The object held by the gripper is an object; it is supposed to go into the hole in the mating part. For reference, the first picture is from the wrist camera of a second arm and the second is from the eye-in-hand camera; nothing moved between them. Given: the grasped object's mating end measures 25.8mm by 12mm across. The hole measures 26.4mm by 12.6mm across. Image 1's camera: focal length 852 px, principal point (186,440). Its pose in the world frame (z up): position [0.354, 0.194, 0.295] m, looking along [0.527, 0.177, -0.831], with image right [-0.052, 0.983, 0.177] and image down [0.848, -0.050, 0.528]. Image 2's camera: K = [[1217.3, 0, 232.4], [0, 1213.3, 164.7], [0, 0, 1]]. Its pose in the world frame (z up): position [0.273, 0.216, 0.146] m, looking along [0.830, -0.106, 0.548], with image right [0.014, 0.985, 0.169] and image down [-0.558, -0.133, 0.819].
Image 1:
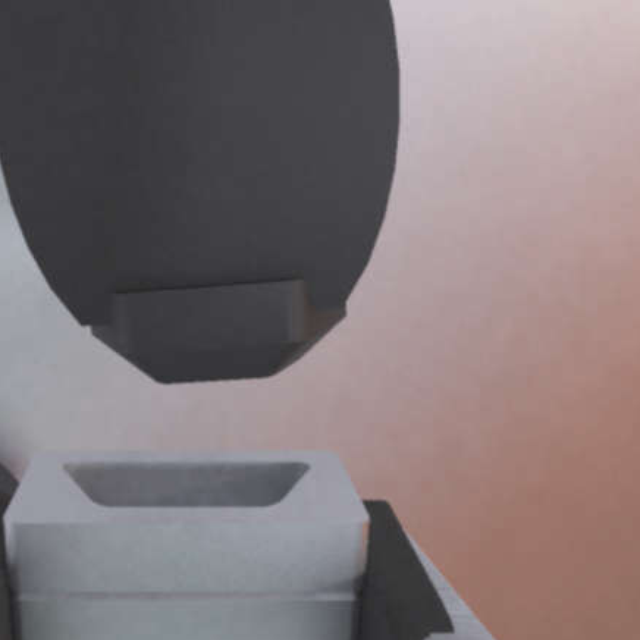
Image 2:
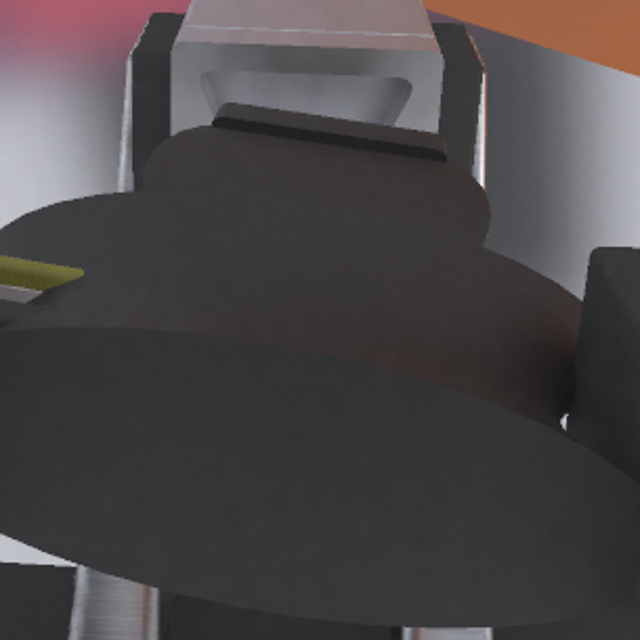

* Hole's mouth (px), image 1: (186,482)
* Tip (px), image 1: (217,371)
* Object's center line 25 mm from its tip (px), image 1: (195,93)
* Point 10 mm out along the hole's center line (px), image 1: (186,387)
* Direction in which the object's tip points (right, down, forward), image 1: [0.09, 0.94, 0.32]
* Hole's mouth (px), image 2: (303,121)
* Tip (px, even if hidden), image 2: (328,156)
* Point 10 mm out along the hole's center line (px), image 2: (303,148)
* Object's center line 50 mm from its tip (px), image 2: (278,370)
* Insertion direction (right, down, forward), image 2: [0.06, -0.35, 0.93]
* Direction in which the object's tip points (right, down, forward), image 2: [0.15, -0.34, 0.93]
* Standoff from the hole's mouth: 12 mm
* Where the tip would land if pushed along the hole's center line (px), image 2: (327,124)
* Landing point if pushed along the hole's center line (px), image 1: (215,483)
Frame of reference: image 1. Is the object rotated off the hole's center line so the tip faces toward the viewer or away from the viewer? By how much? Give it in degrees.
0.0°
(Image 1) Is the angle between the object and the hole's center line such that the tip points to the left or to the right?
Right
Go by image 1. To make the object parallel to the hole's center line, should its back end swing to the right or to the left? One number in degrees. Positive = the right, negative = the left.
5.0
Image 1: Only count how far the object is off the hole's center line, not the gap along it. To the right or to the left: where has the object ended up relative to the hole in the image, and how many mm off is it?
To the right, 3 mm
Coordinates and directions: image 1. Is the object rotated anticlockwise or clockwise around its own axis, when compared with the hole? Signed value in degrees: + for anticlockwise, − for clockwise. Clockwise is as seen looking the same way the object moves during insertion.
-4.9
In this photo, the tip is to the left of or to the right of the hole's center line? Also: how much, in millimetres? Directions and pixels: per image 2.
Right, 3 mm
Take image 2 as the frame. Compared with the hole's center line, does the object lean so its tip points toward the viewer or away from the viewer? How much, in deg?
Away, 0.3°
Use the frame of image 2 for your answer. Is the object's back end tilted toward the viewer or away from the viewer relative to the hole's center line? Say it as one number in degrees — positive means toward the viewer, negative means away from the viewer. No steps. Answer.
0.3
